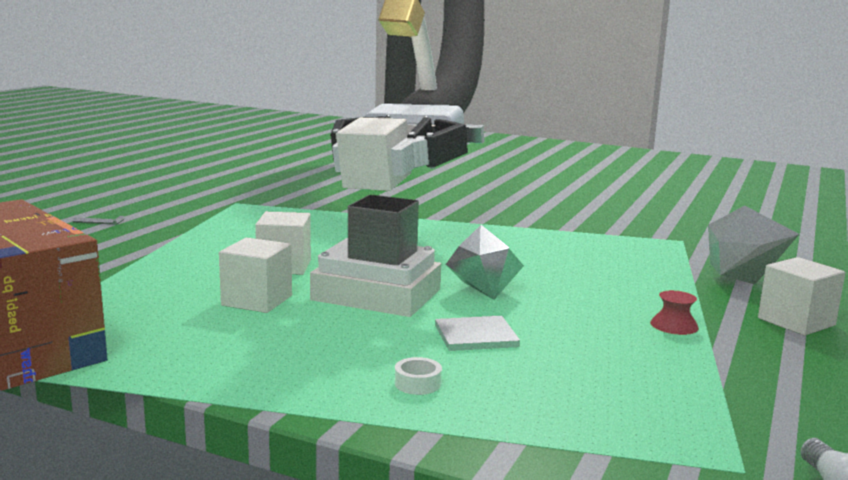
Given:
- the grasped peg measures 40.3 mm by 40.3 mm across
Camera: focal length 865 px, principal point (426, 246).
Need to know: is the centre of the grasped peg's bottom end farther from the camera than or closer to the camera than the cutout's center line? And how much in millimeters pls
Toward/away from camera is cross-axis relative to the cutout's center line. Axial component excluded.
Hard to tell from this view: probably between 1.0 mm closer and 12.0 mm farther. I'd look again from closer, or from another side.
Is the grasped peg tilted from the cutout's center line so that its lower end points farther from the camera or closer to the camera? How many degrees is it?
farther, 6°
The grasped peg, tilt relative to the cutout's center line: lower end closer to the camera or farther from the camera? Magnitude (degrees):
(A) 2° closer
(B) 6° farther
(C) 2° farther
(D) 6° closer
B
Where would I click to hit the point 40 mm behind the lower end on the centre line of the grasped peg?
(372, 131)
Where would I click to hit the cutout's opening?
(383, 203)
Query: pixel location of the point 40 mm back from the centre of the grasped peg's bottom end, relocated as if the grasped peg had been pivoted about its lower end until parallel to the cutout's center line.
(378, 129)
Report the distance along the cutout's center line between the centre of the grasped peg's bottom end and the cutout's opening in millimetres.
16.8 mm
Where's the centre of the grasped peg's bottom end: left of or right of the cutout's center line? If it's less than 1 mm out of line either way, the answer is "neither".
left
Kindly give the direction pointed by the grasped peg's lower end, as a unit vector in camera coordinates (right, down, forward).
[0.08, 0.91, 0.41]
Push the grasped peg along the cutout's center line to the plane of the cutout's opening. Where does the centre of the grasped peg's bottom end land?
(377, 201)
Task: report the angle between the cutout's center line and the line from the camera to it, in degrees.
75°
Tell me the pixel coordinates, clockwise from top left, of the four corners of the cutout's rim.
(348, 206), (370, 194), (417, 200), (398, 212)
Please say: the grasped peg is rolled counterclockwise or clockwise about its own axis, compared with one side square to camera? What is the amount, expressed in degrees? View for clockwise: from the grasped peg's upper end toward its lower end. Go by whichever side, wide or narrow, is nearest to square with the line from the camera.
clockwise, 27°
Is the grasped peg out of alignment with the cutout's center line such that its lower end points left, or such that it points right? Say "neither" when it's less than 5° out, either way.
right
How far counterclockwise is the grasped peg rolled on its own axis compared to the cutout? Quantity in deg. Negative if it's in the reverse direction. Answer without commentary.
-1
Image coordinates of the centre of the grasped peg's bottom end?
(377, 180)
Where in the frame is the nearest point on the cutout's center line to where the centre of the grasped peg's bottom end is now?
(384, 182)
